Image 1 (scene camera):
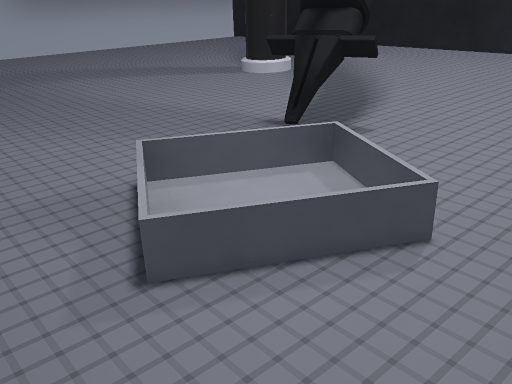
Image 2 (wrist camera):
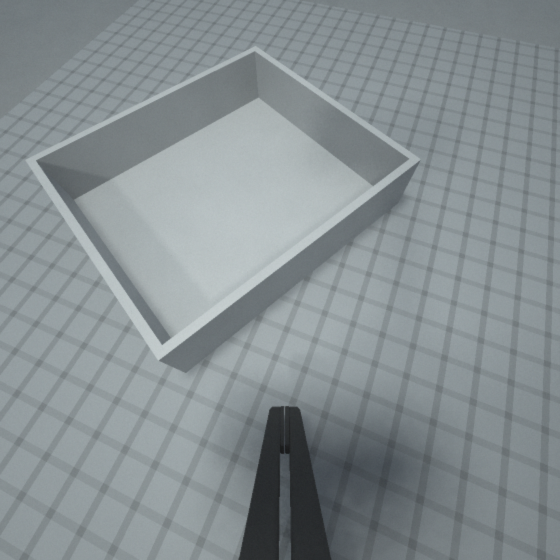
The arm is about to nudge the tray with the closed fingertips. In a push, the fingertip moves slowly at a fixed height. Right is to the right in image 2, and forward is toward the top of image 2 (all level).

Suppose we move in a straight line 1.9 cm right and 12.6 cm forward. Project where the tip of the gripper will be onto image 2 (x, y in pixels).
(318, 159)

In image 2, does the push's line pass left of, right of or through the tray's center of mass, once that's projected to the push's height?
Right of it

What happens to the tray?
It slides, and turns counterclockwise by about 25° (seen from above).
